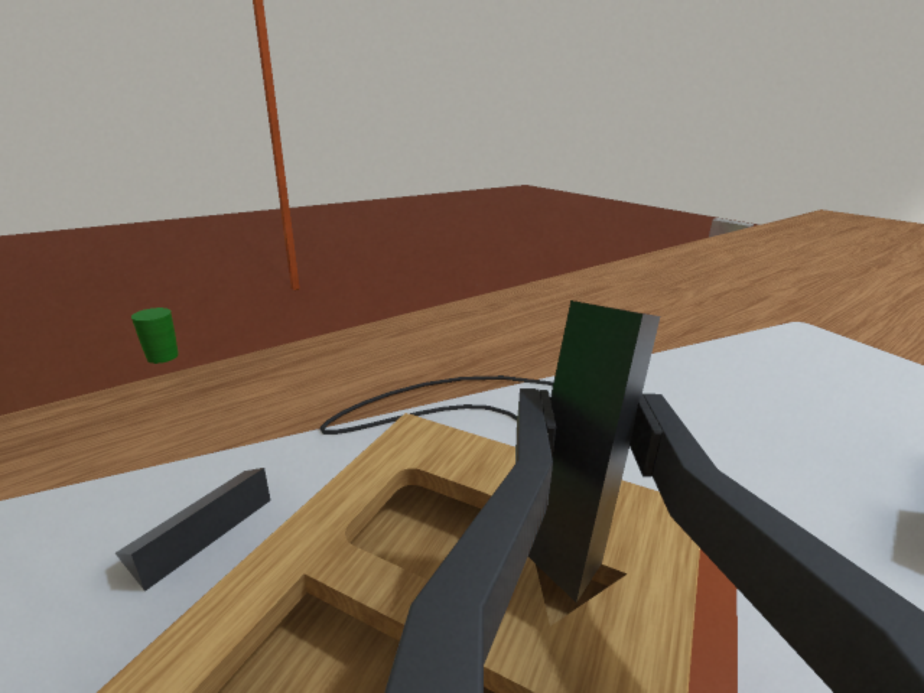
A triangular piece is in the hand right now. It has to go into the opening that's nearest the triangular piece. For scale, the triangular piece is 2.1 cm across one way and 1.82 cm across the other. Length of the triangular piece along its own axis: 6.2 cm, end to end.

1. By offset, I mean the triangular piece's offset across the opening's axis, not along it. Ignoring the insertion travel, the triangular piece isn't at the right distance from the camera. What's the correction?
Move it farther from the camera.
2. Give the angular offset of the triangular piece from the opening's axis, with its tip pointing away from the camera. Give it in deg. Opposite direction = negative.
-19
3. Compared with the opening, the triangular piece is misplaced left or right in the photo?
Left
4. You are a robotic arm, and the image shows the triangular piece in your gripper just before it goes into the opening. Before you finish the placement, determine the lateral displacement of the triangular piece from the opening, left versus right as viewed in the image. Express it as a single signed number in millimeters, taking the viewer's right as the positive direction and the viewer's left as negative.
-1 mm
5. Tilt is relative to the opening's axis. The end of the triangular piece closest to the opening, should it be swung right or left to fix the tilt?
It should be swung right.
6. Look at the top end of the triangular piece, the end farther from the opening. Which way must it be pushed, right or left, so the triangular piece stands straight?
Left
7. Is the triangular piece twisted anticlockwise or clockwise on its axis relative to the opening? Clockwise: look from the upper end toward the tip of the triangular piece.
anticlockwise
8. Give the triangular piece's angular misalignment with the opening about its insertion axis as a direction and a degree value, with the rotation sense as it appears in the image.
anticlockwise 24 deg
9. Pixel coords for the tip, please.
x=565, y=569
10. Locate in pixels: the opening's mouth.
x=568, y=575
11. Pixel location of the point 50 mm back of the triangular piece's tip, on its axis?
x=611, y=363
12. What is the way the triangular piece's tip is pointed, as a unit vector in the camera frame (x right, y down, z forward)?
[-0.18, 0.97, 0.14]
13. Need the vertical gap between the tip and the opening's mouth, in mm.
6 mm
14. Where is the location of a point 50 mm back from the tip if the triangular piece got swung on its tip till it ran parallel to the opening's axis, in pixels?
x=594, y=385
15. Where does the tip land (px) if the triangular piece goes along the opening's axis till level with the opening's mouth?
x=562, y=587
